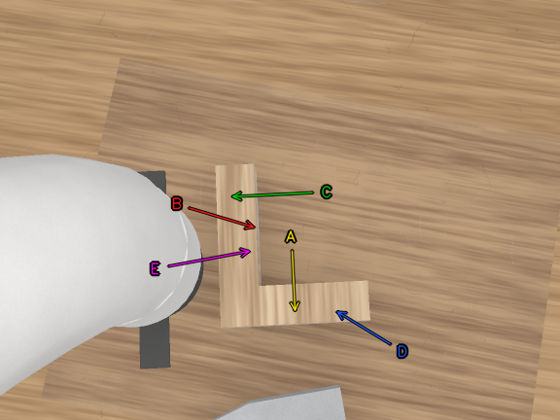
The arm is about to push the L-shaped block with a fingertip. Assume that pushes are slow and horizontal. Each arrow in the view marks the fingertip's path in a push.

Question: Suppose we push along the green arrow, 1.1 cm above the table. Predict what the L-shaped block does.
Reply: It slides, and turns counterclockwise by about 15° (seen from above).
